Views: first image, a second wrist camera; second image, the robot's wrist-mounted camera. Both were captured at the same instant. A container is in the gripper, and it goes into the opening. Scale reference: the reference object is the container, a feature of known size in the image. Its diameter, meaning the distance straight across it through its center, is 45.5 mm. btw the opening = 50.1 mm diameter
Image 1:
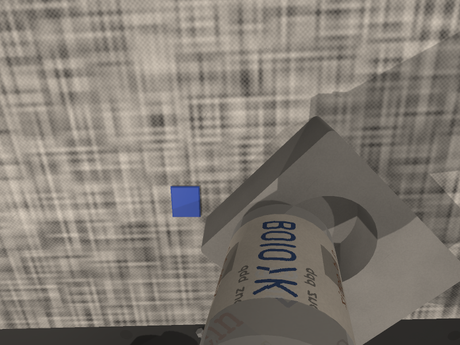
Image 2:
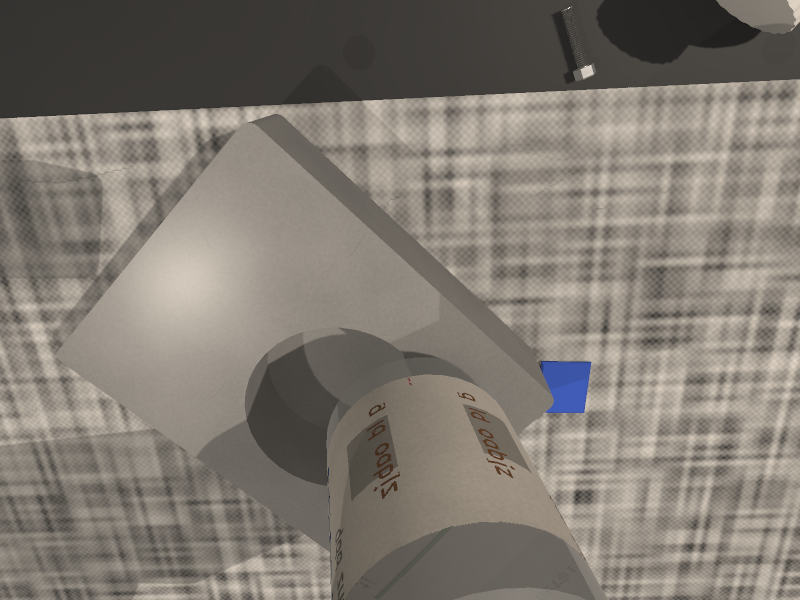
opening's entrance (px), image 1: [323, 243]
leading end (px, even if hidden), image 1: [281, 247]
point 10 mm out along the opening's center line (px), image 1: [328, 256]
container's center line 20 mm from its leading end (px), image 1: [279, 276]
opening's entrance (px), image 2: [337, 412]
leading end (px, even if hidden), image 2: [414, 431]
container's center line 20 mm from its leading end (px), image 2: [428, 482]
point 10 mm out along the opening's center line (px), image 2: [333, 434]
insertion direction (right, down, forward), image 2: [0.01, -0.37, 0.93]
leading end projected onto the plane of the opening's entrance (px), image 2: [414, 419]
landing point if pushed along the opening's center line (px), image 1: [279, 239]
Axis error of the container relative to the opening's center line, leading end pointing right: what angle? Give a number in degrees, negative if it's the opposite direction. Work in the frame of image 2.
-8.7
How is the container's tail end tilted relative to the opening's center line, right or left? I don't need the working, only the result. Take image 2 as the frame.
right
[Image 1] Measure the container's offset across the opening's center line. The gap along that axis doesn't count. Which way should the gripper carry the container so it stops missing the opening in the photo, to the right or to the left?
It should carry it to the right.
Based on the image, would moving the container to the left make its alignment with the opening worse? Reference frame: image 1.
Yes
